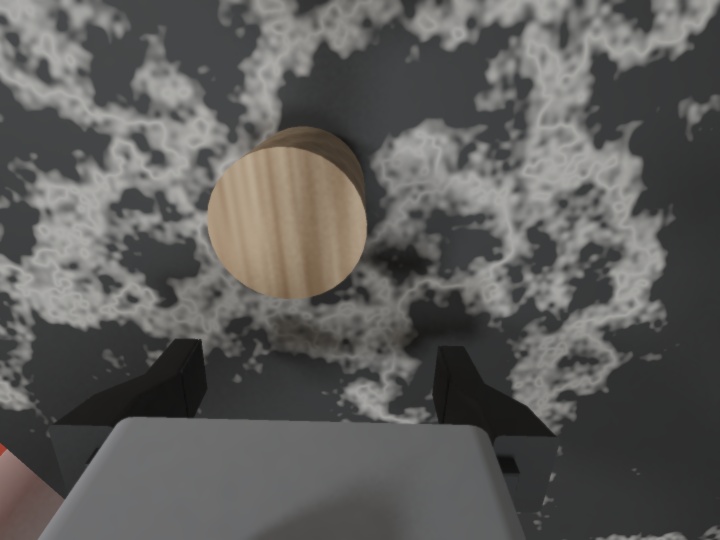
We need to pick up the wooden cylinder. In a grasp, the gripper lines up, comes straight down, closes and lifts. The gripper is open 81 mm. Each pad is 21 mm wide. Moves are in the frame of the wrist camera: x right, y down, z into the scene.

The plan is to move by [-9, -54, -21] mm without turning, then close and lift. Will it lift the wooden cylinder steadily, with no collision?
Yes
